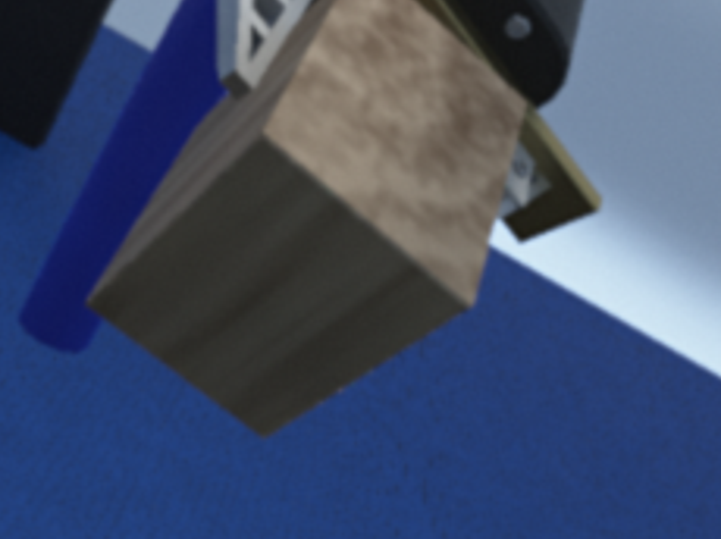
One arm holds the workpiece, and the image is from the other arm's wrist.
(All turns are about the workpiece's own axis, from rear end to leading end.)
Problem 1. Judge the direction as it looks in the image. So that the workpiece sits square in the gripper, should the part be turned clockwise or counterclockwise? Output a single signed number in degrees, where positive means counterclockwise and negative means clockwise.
-11
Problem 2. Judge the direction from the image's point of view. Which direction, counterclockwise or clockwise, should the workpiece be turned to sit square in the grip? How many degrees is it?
11 deg clockwise
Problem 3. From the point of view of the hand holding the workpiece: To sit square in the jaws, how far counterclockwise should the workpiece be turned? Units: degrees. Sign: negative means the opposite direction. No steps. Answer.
+11
